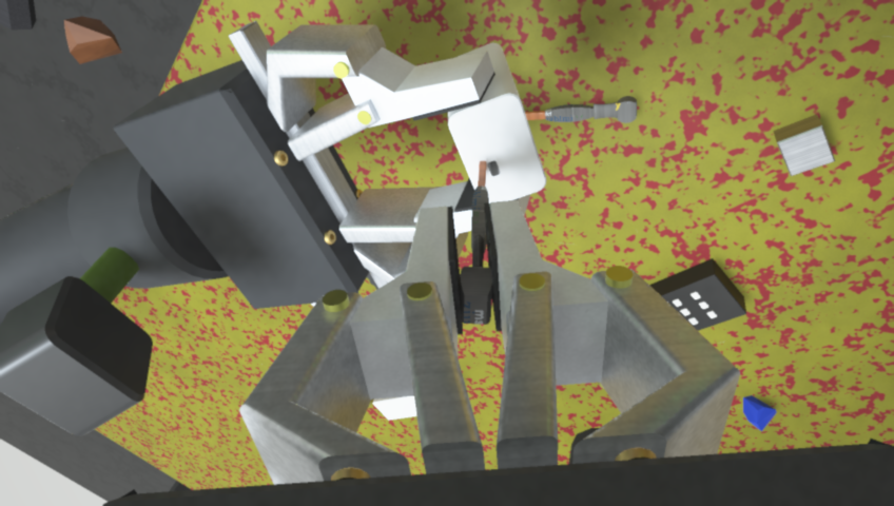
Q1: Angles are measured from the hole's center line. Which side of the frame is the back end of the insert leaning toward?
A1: Left
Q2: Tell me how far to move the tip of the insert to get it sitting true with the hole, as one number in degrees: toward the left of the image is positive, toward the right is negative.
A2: 5°
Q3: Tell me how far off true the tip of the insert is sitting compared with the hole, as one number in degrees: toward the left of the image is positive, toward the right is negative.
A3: -5°
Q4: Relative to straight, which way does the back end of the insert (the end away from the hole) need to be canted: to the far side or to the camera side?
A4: Camera side
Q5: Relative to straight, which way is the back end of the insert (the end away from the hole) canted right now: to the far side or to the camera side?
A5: Far side
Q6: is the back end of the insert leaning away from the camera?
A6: yes
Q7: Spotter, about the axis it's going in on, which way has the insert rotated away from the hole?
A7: Clockwise
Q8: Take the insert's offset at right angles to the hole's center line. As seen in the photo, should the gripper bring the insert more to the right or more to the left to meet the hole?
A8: It should bring it more to the right.
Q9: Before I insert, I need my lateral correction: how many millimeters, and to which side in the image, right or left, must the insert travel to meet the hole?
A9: 3 mm, right
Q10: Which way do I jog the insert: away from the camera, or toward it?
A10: away
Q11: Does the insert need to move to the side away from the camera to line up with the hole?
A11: Yes
